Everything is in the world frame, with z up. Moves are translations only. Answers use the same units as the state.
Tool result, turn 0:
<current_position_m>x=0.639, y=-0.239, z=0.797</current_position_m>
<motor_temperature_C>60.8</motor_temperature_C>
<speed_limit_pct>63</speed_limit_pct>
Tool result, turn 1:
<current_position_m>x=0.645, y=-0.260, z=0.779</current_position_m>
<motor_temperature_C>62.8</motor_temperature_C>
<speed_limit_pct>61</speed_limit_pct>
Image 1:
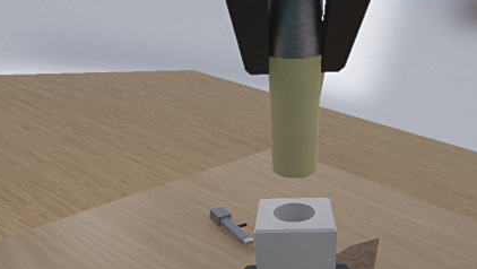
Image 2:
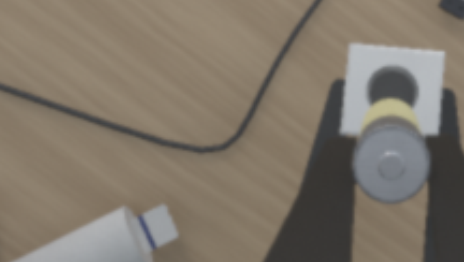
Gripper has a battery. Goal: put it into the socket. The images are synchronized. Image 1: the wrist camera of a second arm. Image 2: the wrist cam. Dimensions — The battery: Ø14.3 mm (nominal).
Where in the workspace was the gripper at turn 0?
x=0.639, y=-0.239, z=0.797
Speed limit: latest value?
61%
